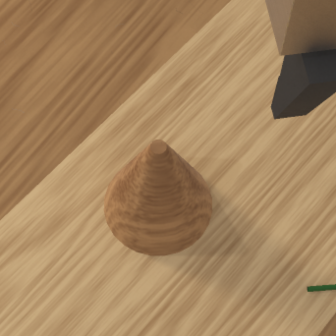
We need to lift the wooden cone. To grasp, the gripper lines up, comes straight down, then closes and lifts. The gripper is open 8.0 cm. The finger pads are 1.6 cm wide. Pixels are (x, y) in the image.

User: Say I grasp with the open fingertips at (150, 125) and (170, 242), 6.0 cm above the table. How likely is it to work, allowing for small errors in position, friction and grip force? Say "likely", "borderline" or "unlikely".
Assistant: likely
